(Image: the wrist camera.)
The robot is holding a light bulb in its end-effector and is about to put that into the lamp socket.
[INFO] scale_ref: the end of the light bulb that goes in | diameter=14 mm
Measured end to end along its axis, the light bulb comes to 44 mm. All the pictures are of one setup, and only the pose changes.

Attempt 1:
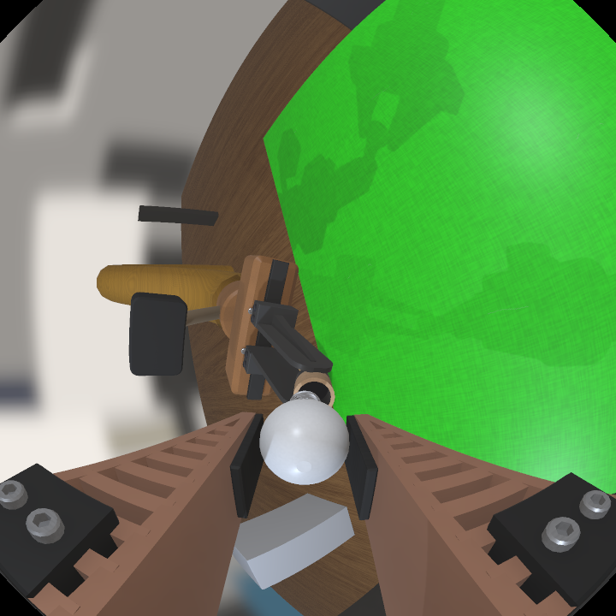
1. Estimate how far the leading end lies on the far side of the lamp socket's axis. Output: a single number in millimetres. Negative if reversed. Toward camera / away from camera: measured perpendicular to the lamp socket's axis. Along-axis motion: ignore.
0.3

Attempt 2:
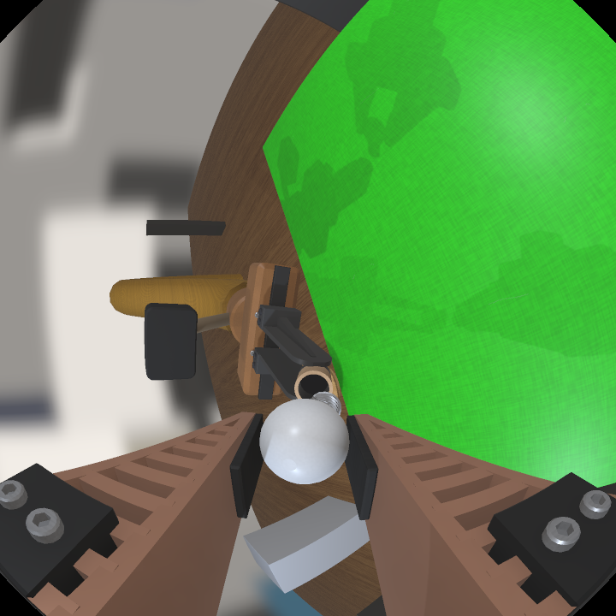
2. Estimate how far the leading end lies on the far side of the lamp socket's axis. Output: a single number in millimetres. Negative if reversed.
1.4

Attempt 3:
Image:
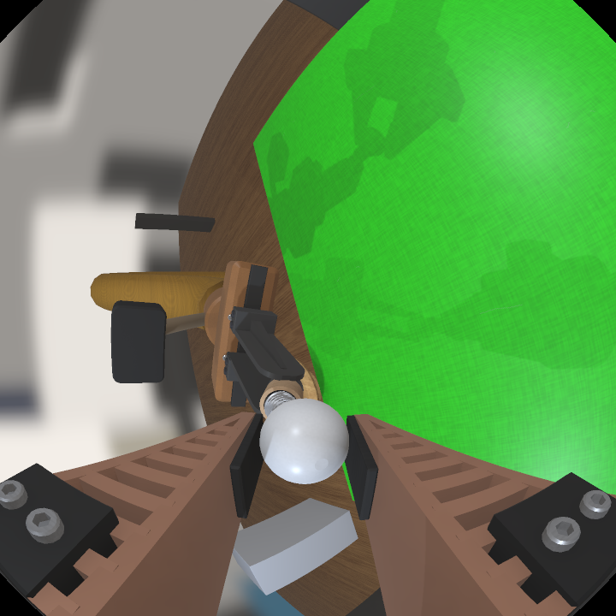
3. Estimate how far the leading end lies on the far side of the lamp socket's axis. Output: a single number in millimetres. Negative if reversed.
-1.9

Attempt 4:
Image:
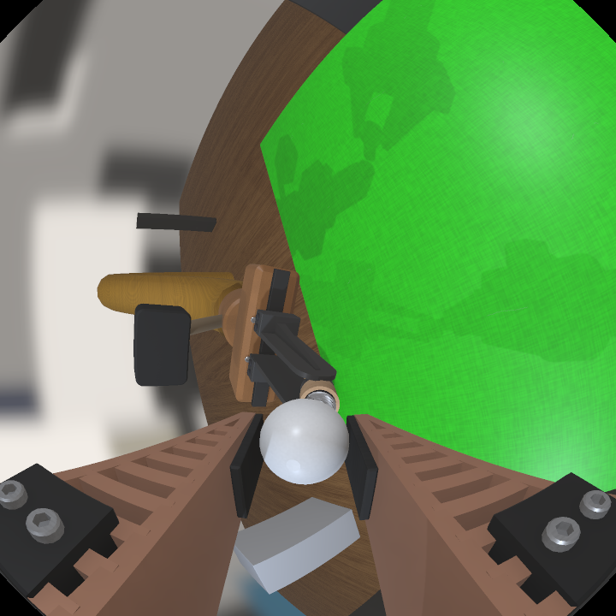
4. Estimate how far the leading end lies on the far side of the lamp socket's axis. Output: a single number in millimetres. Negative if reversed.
-3.9

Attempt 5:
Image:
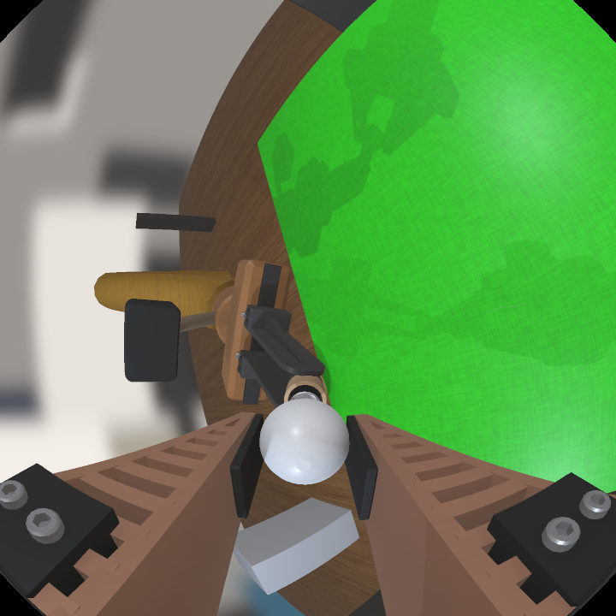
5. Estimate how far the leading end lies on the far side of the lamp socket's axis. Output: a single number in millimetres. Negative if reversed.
0.0

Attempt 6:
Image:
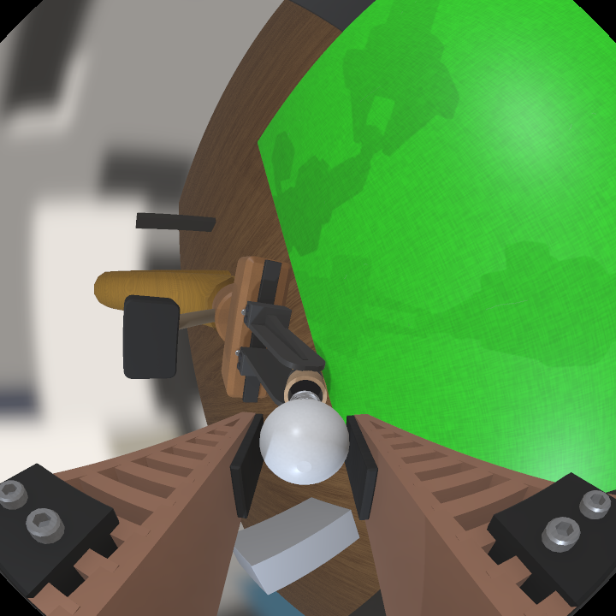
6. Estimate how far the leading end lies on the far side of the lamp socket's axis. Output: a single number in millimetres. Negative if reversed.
2.3

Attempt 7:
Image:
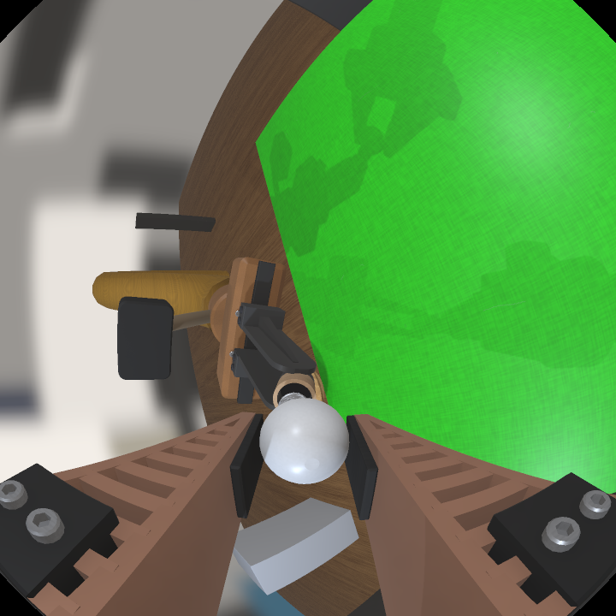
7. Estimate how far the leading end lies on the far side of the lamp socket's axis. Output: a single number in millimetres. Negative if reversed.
2.1
